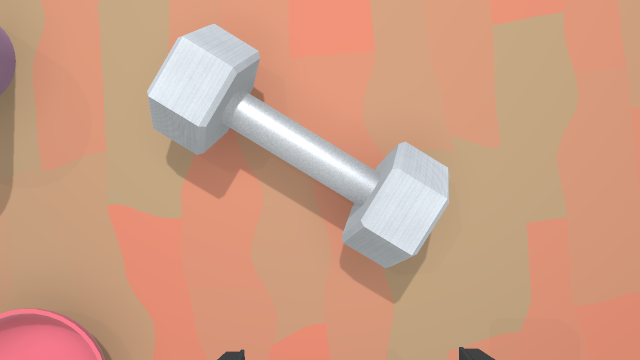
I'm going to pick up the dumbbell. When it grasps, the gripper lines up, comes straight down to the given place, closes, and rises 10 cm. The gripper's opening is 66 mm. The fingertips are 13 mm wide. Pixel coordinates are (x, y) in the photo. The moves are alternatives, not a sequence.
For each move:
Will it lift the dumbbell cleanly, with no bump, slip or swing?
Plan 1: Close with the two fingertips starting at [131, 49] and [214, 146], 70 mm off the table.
No
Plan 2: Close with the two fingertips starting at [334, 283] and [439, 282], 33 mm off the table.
No
